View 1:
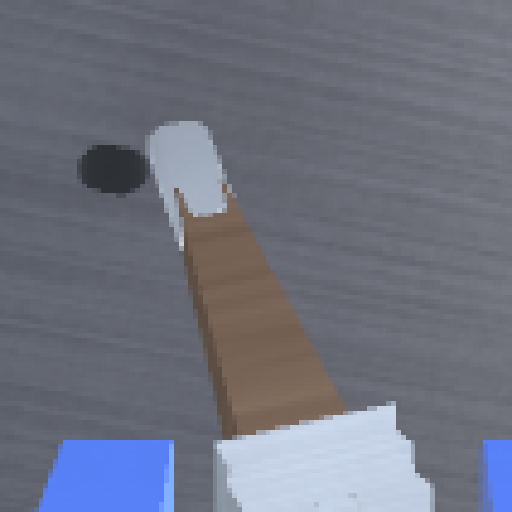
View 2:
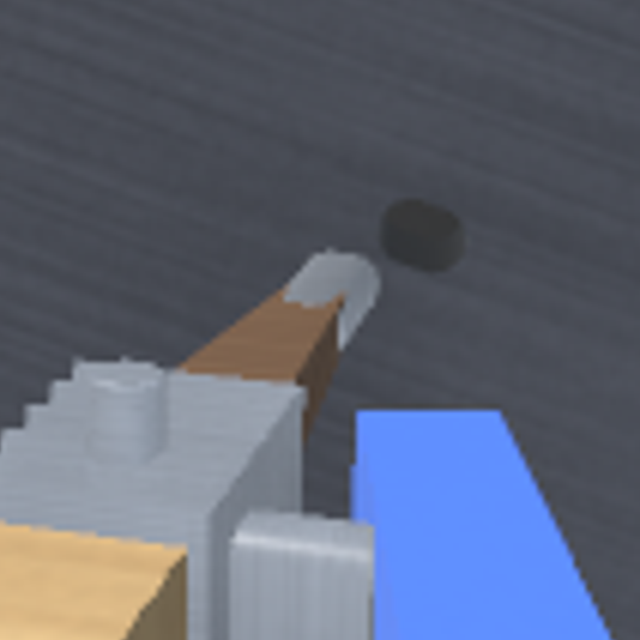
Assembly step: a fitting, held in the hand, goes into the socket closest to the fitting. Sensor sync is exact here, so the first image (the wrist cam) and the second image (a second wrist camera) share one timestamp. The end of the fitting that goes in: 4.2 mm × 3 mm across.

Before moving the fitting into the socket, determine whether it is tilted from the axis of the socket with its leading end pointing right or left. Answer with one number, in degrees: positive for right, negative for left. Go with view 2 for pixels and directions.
10
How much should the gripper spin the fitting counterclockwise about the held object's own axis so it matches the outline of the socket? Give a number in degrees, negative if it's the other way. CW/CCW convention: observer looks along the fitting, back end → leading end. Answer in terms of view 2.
-18
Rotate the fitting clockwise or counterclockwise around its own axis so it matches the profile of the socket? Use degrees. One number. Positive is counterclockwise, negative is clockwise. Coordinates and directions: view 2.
-18
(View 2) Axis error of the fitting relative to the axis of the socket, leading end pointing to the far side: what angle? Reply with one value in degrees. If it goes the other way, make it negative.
2
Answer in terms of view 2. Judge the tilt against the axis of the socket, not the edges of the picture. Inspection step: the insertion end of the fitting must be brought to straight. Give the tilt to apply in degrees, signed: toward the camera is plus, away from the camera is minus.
2°
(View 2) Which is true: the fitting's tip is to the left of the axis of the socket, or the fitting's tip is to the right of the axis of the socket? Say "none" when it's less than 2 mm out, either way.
left
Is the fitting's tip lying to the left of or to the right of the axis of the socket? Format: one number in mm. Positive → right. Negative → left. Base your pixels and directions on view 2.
-4.0
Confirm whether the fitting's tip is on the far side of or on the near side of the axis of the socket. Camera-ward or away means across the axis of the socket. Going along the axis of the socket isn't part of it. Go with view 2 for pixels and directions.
far side
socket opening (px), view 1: [113, 169]
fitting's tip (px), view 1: [177, 140]
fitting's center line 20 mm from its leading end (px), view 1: [256, 357]
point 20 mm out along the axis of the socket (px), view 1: [123, 384]
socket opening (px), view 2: [422, 236]
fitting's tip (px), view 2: [341, 280]
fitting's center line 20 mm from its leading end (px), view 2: [246, 405]
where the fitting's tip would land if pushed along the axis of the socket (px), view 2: [342, 276]
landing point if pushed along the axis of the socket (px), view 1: [176, 134]
